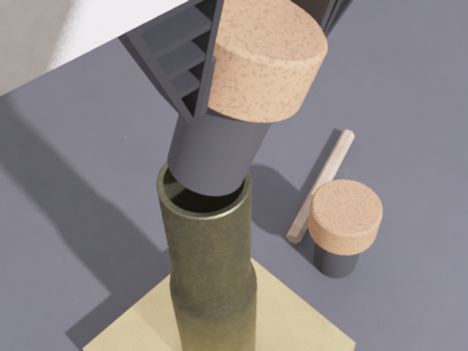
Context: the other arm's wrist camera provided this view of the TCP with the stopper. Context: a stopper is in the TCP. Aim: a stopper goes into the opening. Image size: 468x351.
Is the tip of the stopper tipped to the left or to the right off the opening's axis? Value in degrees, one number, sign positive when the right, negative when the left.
-19
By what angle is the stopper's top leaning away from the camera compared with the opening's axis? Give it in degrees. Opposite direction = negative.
4
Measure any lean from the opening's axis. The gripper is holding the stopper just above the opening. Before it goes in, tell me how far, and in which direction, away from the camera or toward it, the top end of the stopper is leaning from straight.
4 degrees, away from the camera
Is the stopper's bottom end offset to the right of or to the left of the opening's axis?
right
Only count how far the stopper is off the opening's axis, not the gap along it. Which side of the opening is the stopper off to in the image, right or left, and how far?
Right, 0.9 mm
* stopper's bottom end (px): [206, 166]
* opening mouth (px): [203, 179]
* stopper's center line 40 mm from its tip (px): [252, 43]
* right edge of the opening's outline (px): [244, 176]
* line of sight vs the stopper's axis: 48°
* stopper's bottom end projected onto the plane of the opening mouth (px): [207, 179]
